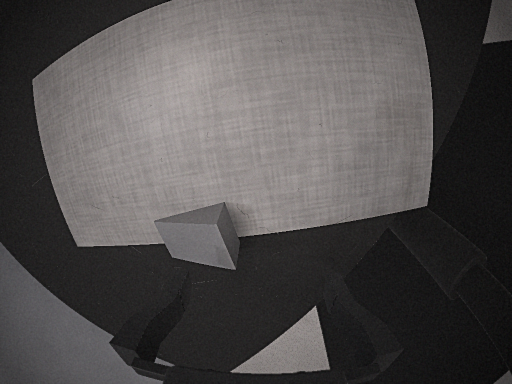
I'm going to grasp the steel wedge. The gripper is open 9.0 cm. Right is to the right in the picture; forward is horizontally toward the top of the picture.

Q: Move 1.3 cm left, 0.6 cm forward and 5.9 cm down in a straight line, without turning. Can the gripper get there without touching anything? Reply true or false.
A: false
